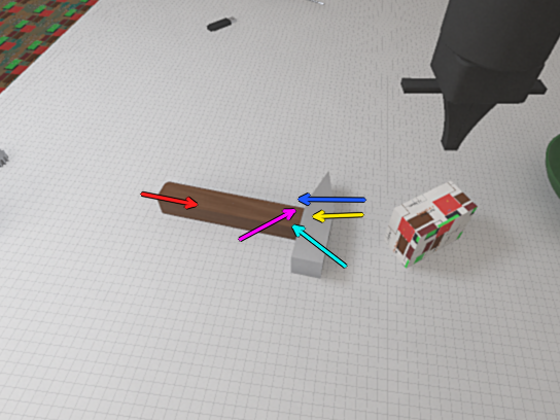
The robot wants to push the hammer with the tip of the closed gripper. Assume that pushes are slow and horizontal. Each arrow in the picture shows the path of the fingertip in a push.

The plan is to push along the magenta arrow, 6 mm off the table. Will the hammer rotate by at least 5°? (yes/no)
yes
